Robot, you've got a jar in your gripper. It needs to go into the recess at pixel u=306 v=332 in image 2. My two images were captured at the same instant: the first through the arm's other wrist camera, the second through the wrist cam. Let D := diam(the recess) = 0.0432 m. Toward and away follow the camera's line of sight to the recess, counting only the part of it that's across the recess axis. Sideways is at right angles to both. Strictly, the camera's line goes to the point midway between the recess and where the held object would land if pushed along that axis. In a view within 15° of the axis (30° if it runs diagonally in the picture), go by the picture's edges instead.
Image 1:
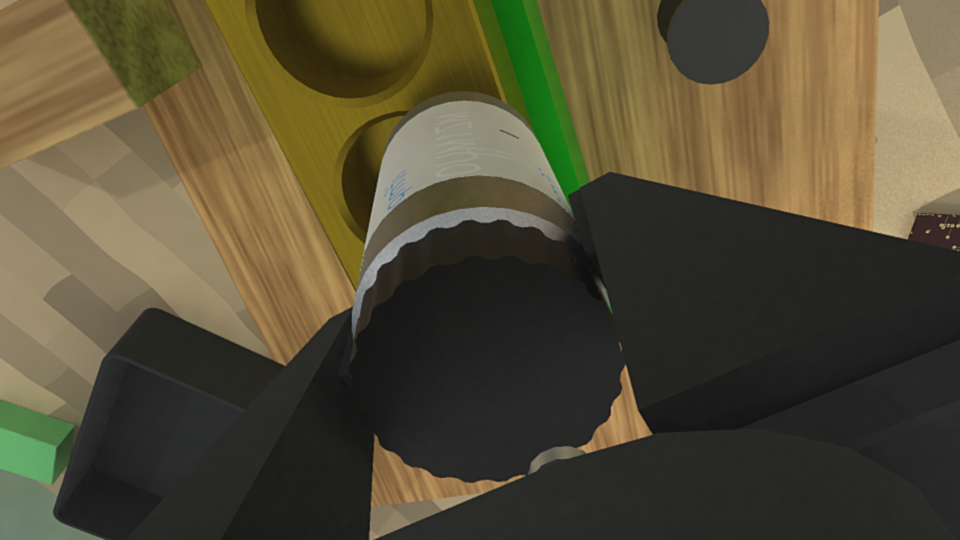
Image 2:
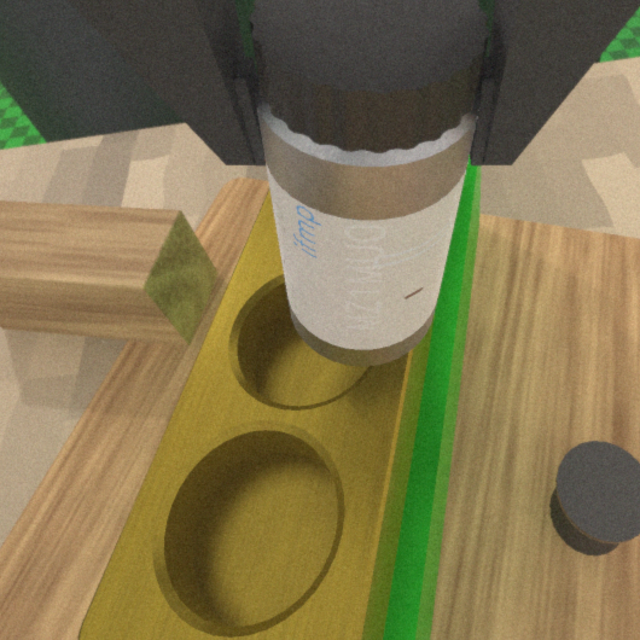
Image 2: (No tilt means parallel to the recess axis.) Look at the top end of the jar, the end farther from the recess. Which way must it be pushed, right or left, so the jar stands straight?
Left
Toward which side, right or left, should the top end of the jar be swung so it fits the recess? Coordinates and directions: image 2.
left
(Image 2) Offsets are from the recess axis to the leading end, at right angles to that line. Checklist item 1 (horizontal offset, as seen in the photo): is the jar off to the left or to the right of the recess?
Right
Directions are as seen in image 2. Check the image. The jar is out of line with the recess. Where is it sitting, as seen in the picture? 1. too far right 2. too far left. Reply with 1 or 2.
1
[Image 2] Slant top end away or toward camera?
away
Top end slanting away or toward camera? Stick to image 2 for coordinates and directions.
toward
